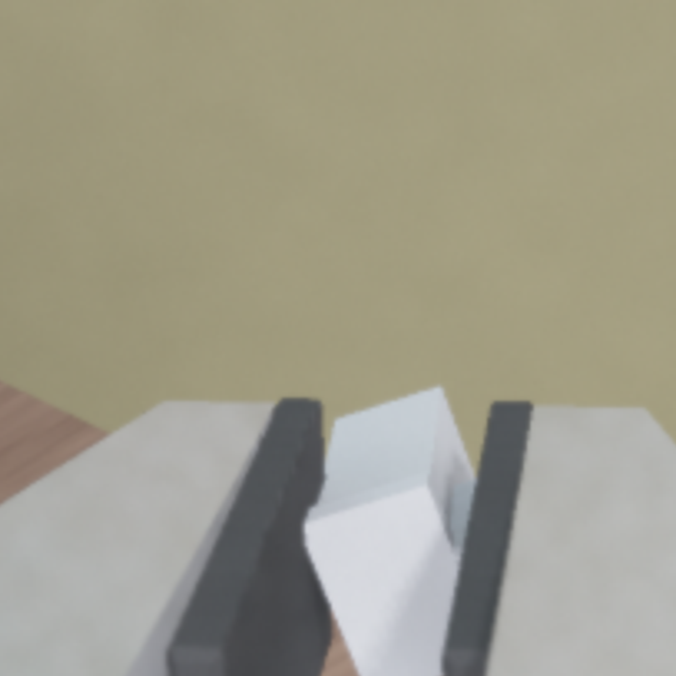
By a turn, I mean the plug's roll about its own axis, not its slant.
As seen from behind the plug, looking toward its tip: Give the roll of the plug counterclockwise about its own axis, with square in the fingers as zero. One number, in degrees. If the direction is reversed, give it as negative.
18.3

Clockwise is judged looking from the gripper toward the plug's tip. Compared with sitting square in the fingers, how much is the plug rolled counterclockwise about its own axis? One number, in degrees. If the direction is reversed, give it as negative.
18.3

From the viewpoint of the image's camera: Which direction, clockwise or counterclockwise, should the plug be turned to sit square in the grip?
Clockwise
